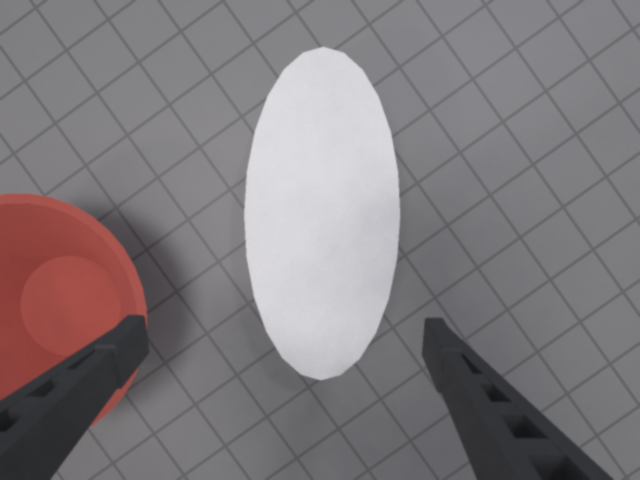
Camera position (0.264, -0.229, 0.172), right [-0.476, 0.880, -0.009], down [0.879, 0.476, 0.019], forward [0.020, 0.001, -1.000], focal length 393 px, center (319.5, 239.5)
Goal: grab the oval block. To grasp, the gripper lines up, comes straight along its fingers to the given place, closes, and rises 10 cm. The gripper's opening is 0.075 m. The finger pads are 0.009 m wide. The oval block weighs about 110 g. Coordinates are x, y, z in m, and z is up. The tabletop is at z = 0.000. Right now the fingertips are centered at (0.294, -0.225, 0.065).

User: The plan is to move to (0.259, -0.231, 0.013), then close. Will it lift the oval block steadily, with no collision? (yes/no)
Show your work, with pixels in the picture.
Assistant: Open fingertips: (233, 217) and (419, 219)
Their height above the table: 0.013 m
Way in: clear.
The fingers overlap it by 0.010 m from their tips.
Width at the pads: 0.059 m
Once gripped, the pads press on it head-on.
Weight: about 110 g
Center of mass: (322, 216)
The pads can hold that.
Answer: yes

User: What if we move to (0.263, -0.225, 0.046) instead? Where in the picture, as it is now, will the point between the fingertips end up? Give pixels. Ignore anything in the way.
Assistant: (336, 236)

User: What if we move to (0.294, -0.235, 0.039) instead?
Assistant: (266, 301)

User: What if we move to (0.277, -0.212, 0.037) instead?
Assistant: (349, 287)

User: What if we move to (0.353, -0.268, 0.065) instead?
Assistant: (47, 447)

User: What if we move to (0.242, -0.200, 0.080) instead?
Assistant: (479, 205)

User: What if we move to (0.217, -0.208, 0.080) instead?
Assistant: (501, 94)

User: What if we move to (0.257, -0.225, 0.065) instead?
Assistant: (350, 214)
